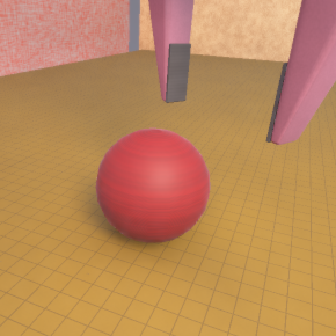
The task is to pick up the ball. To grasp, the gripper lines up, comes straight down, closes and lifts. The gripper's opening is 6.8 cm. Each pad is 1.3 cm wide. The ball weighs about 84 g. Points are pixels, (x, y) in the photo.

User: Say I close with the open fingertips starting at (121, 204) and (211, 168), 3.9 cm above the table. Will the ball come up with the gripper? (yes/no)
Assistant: yes
